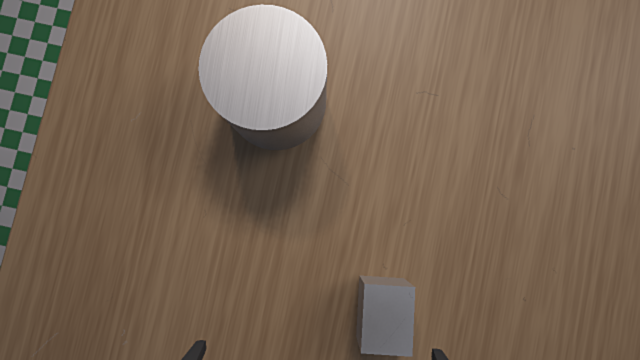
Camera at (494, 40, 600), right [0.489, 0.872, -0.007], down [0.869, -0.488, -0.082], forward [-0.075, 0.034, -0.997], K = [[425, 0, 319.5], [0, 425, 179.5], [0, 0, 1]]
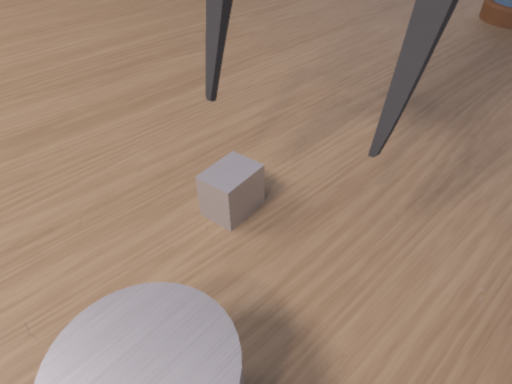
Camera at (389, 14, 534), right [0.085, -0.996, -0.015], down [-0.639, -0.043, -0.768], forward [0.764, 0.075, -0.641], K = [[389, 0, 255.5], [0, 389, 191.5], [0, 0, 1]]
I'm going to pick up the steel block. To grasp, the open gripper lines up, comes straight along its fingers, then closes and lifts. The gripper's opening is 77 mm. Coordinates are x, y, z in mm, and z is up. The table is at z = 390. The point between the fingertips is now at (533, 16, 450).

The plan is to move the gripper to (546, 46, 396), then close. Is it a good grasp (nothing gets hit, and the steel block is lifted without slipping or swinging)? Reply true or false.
true
